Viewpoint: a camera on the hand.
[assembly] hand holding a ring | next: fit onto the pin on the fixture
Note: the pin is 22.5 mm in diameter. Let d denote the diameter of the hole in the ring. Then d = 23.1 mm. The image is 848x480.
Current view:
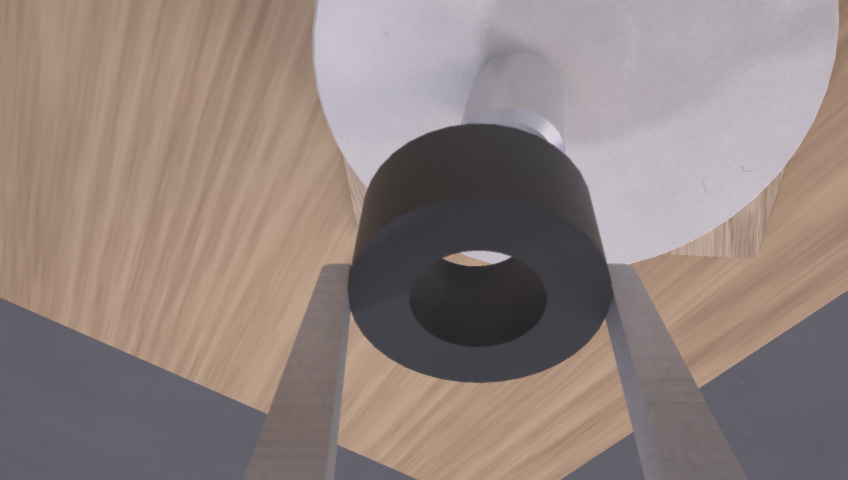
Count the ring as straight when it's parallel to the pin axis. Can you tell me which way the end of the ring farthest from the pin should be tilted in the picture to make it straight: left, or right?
Left

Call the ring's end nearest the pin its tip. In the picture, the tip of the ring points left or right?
left

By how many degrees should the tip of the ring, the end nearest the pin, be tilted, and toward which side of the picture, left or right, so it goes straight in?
8° to the right

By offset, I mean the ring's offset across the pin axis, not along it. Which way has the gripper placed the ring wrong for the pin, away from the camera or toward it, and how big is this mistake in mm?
Away from the camera, 7 mm.

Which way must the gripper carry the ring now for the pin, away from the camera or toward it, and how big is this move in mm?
Toward the camera, 7 mm.

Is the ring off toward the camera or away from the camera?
away from the camera

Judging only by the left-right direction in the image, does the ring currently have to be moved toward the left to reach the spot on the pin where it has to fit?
No

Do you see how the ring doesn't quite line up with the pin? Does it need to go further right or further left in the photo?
It needs to go further right.
